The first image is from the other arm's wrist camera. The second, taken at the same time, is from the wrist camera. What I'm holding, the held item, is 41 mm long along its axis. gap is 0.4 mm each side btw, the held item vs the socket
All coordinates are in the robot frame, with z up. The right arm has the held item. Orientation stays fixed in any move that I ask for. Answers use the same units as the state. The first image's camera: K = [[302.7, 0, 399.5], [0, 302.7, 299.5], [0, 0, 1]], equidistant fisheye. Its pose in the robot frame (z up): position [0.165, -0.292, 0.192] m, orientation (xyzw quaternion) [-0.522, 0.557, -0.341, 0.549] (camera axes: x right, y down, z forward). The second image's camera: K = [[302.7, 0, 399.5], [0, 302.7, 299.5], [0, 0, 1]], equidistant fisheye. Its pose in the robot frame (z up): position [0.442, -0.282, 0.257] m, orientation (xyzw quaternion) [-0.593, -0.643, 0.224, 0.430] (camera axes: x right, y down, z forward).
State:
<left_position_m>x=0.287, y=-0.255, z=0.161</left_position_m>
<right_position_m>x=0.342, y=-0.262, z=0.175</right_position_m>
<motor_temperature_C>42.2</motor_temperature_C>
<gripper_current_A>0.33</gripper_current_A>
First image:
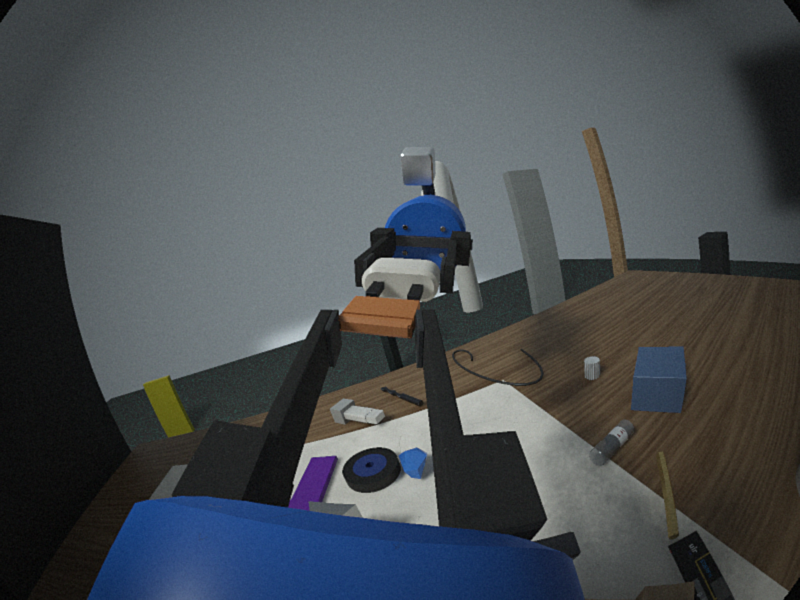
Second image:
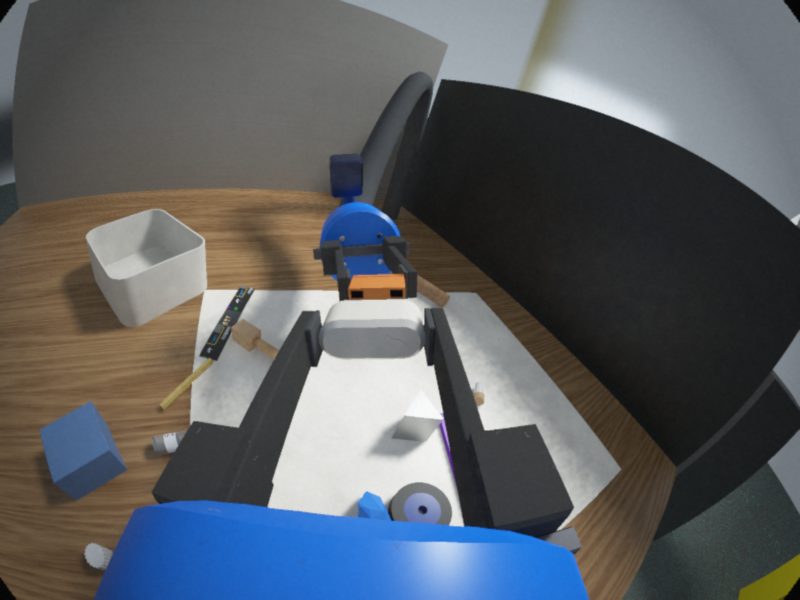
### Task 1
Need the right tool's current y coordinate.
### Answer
-0.262
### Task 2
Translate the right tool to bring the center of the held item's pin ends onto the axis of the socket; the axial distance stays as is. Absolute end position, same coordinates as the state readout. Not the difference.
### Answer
x=0.342, y=-0.262, z=0.175
